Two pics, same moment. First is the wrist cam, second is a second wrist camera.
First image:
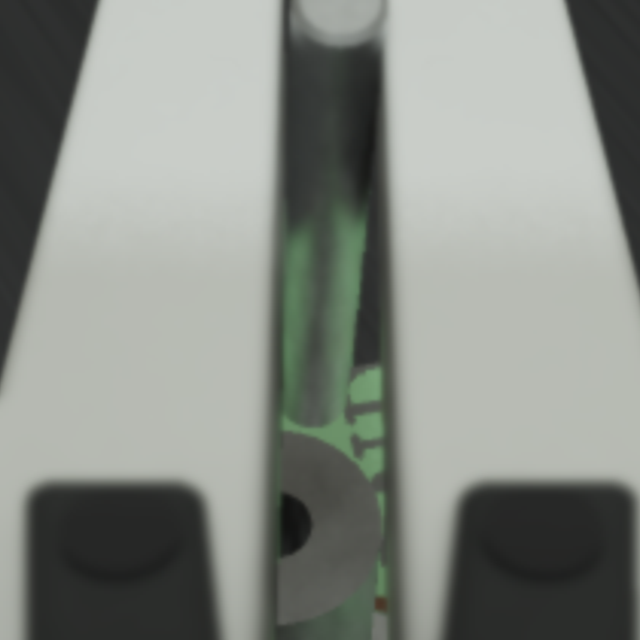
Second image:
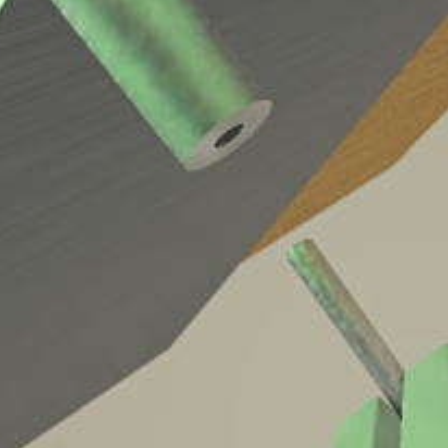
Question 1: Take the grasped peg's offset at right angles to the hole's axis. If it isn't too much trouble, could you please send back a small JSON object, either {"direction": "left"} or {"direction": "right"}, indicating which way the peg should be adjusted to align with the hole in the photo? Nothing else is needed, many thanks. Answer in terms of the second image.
{"direction": "right"}
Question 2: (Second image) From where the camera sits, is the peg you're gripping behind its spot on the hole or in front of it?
Behind
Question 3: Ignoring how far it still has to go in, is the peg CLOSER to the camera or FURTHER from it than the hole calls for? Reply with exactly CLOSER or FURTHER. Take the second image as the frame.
FURTHER
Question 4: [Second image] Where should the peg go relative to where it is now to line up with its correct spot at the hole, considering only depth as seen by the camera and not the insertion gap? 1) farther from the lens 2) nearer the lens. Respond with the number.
2
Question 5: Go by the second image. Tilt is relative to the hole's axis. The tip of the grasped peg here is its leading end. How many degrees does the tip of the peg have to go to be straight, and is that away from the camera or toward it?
5°, toward the camera
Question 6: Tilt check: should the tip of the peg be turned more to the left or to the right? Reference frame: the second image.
left
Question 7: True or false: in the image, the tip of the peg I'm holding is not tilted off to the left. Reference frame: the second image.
True
